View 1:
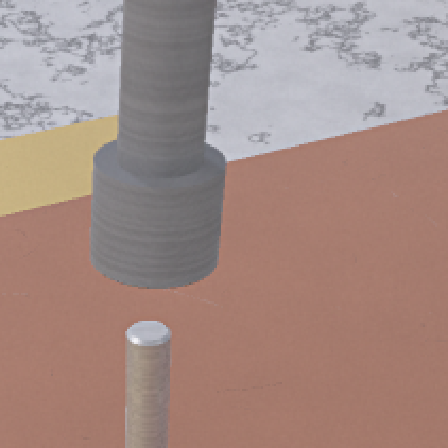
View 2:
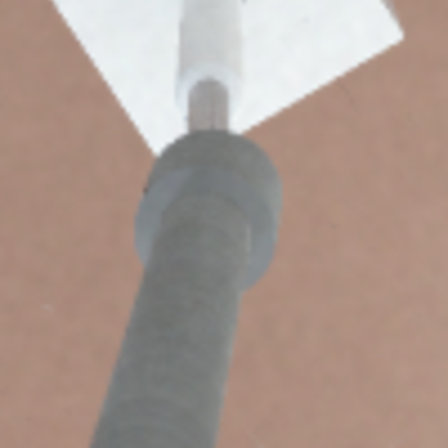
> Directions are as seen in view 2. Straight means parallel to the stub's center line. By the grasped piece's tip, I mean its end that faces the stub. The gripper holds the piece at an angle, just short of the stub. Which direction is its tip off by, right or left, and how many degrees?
Right, 4.6 degrees
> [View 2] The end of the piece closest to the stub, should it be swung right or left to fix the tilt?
It should be swung left.
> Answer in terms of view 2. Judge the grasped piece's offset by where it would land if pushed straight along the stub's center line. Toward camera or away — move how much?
1 mm away from the camera.
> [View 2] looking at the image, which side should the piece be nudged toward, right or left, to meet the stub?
left
